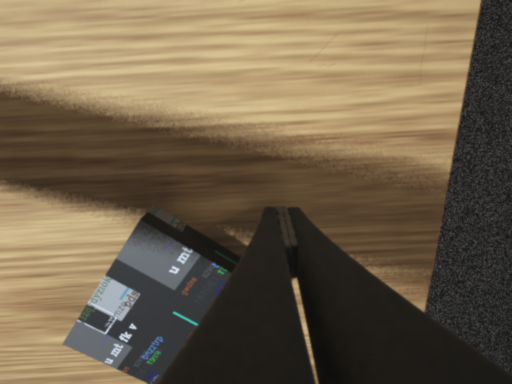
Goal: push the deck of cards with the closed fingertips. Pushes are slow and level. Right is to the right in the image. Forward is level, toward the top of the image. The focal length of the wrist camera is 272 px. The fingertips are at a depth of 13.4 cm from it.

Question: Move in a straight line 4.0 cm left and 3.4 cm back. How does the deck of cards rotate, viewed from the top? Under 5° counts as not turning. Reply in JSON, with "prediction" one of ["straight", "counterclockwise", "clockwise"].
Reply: {"prediction": "straight"}

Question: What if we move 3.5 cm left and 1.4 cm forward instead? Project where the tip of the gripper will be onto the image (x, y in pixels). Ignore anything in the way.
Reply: (209, 192)

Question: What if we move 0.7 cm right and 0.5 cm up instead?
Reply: (296, 223)

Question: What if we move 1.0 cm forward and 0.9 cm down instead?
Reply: (280, 194)

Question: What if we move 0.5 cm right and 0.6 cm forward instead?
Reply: (292, 208)
